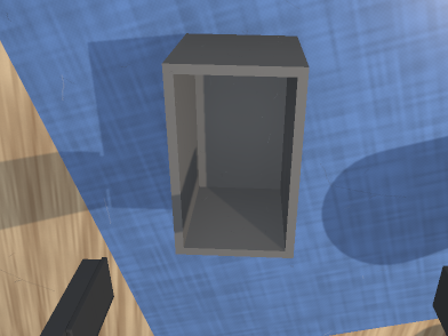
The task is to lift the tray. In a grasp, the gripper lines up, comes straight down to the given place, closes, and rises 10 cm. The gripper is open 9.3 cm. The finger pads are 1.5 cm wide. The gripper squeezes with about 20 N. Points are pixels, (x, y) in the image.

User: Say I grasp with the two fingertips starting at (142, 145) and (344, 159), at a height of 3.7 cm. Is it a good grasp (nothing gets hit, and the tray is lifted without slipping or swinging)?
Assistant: Yes
